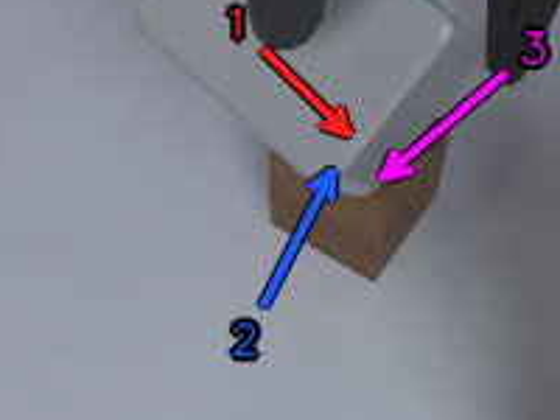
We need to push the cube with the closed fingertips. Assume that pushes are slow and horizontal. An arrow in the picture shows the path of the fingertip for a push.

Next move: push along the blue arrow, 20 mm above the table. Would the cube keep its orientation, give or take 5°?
No.
